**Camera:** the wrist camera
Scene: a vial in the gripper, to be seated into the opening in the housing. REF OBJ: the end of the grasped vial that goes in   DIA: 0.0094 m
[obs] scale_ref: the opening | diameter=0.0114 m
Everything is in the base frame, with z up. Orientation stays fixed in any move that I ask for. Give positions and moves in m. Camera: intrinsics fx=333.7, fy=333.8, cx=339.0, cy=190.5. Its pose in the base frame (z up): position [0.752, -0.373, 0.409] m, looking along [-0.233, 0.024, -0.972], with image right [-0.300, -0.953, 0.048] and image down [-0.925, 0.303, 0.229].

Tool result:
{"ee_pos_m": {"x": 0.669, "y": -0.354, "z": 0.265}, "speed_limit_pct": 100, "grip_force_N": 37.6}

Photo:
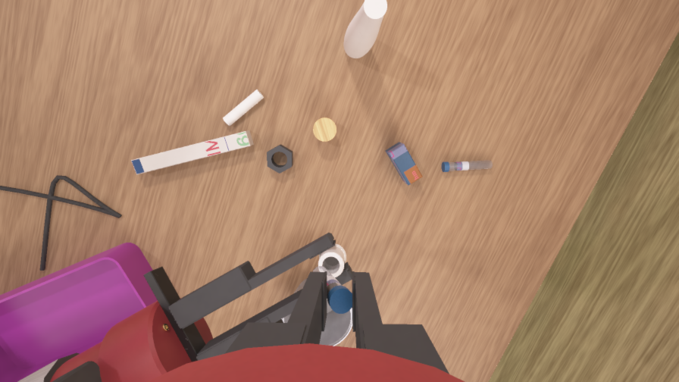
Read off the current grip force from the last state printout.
37.6 N

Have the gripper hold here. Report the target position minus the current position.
{"x": 0.000, "y": 0.000, "z": 0.000}
